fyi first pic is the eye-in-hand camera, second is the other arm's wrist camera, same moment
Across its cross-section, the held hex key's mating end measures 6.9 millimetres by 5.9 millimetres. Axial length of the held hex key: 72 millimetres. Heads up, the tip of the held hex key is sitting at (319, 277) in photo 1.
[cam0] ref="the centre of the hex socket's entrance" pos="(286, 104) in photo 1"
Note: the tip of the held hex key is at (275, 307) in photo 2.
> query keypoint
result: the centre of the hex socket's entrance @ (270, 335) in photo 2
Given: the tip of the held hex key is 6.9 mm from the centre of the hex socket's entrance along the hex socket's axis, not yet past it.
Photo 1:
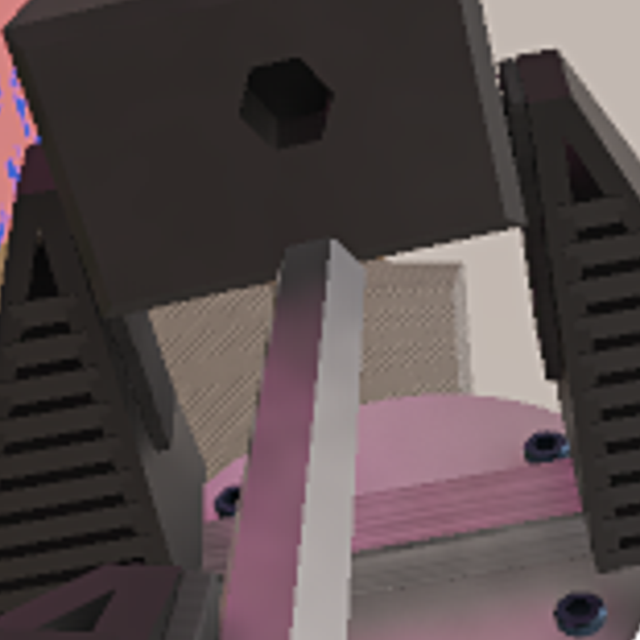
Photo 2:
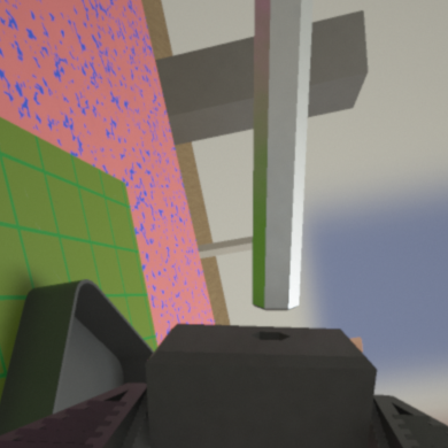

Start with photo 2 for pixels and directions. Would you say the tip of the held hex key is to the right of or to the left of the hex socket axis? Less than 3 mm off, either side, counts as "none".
none
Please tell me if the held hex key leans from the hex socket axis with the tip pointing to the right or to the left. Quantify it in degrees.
right, 1 deg
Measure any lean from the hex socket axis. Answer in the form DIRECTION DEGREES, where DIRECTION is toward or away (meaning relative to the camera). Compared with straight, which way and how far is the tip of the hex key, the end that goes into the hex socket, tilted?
away 2
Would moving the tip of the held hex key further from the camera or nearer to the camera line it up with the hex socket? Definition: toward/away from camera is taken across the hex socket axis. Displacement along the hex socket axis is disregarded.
further
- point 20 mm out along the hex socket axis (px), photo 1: (269, 187)
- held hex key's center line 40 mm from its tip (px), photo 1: (286, 578)
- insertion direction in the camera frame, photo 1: [-0.05, -0.49, 0.87]
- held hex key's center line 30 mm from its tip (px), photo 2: (282, 60)
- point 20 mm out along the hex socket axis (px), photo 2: (275, 213)
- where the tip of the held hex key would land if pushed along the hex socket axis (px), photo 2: (273, 352)
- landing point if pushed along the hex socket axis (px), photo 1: (322, 245)
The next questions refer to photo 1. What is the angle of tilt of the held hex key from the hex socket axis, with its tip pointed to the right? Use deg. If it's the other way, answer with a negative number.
0
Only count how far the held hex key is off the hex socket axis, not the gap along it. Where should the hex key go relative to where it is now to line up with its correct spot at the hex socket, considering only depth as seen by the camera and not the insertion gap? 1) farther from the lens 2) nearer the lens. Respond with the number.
2
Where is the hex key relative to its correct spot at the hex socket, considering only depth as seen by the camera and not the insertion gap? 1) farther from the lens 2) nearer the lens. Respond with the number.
1
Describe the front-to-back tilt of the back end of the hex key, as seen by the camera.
Leaning away from the camera
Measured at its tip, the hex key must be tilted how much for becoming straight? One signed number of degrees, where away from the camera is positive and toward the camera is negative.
+2°
